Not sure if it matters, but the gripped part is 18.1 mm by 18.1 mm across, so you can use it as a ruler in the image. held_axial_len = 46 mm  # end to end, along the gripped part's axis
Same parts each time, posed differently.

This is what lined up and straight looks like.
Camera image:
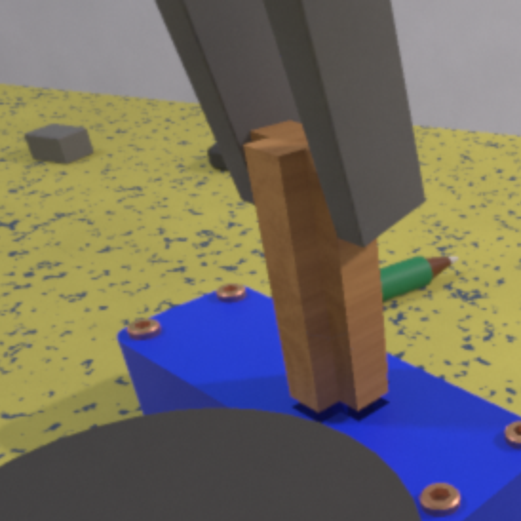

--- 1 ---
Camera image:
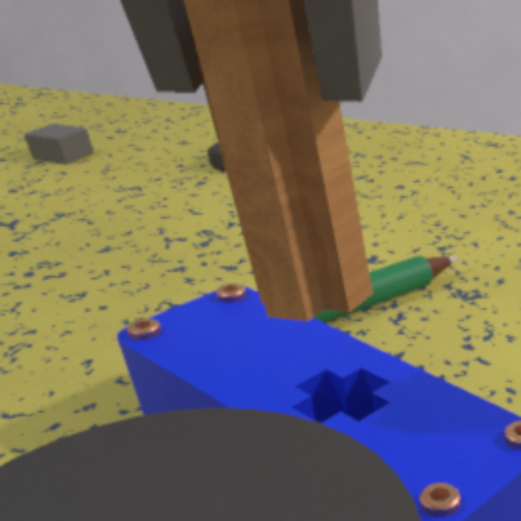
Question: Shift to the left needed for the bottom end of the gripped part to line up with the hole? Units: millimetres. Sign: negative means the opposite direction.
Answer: -2.1
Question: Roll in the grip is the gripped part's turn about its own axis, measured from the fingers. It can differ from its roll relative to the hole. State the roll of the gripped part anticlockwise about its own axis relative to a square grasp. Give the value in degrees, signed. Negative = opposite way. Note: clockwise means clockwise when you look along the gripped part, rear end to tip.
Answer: -16
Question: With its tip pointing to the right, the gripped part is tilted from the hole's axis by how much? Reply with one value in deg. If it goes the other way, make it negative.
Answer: 4
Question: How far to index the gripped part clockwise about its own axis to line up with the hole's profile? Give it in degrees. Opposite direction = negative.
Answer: 17
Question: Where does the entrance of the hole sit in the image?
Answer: [341, 394]

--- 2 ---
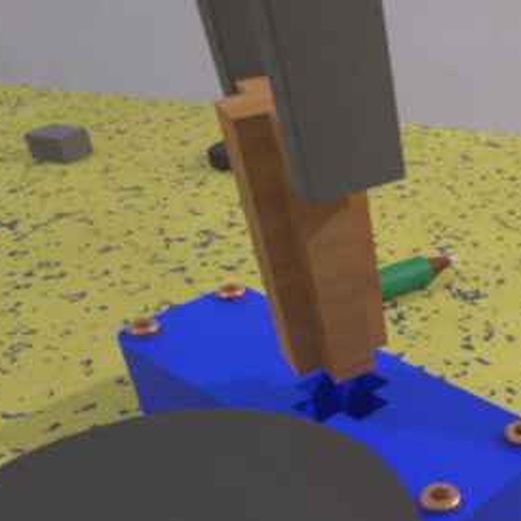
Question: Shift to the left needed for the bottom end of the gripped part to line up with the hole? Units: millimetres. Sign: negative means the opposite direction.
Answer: -0.1
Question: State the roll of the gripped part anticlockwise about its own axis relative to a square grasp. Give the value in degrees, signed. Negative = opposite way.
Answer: -1
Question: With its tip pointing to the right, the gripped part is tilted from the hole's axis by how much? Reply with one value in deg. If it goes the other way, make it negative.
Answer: 3
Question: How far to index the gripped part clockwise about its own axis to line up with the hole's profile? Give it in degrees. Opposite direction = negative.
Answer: -19
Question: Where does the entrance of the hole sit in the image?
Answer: [341, 394]

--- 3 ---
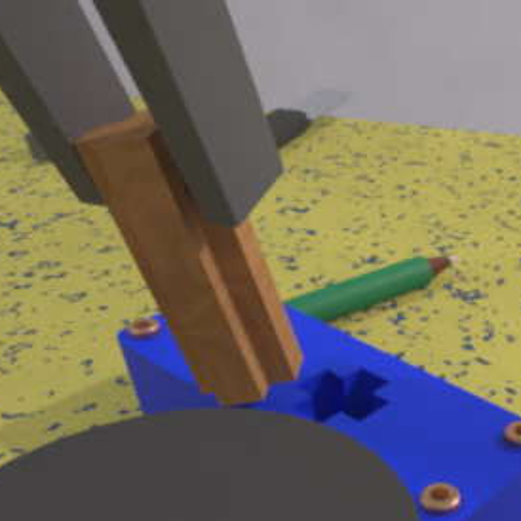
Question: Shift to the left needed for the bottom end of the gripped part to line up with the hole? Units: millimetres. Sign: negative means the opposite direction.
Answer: -15.7
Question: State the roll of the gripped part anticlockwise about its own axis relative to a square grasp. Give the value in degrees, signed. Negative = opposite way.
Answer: 22
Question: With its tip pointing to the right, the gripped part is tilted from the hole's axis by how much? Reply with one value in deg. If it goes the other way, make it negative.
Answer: 10
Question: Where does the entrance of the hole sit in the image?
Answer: [341, 394]

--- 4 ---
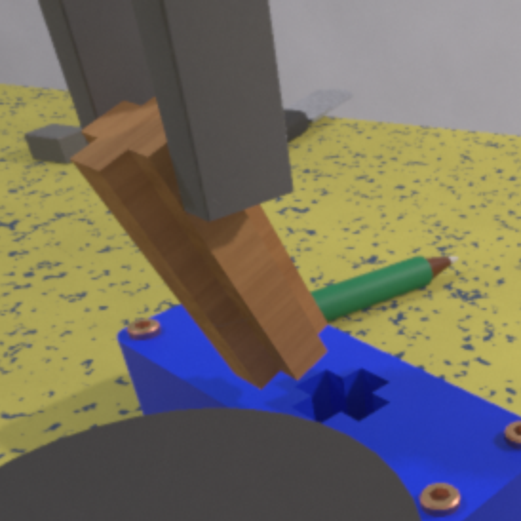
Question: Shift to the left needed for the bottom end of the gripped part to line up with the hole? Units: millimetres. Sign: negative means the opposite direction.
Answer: -9.8
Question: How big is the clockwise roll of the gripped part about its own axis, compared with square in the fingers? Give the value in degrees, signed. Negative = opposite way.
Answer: 0
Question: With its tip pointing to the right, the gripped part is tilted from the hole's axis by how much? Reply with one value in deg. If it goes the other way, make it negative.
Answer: 17
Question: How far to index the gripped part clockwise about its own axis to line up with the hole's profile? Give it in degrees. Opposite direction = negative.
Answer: -1
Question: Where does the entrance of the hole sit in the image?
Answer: [341, 394]

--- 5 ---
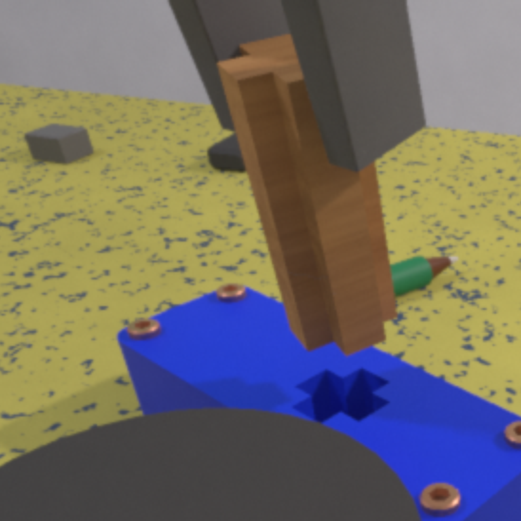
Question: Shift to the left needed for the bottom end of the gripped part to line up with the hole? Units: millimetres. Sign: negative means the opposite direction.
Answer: 2.1
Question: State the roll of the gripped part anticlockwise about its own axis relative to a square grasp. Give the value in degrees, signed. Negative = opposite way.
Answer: -18
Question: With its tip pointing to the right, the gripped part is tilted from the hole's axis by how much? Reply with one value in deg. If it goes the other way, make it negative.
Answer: 4
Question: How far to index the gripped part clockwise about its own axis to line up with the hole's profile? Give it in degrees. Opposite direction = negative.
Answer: -18
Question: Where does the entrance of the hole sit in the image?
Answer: [341, 394]

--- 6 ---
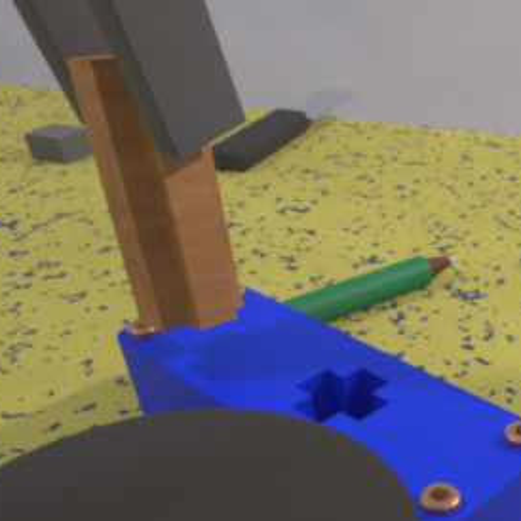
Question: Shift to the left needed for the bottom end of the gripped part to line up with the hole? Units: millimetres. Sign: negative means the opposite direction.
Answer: -24.9
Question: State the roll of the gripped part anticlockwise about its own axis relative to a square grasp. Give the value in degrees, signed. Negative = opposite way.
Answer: 0
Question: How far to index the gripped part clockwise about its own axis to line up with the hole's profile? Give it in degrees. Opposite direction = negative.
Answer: 0
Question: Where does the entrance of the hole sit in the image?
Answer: [341, 394]

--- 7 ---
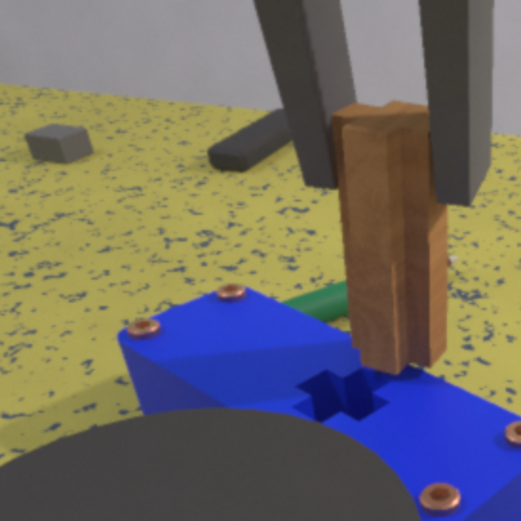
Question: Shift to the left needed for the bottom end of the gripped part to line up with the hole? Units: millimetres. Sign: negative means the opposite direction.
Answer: 12.5
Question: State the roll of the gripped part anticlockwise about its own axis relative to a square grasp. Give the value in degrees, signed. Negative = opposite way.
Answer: -7
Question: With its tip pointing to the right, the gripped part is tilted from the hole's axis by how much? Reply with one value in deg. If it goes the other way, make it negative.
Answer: -1
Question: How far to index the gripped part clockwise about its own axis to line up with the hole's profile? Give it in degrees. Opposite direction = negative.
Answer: 17
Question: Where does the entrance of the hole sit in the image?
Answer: [341, 394]
